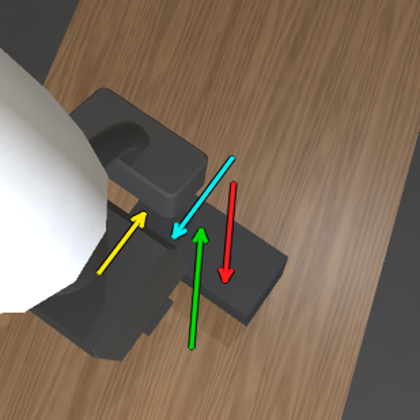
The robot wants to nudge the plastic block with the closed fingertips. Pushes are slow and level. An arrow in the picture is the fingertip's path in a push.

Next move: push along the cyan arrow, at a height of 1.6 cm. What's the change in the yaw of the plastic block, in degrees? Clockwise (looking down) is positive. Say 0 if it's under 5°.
-26

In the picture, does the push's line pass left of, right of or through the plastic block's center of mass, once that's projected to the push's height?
Left of it

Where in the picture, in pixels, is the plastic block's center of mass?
[206, 253]

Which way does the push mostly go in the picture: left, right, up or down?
down

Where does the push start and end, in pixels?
From [232, 158] to [174, 236]
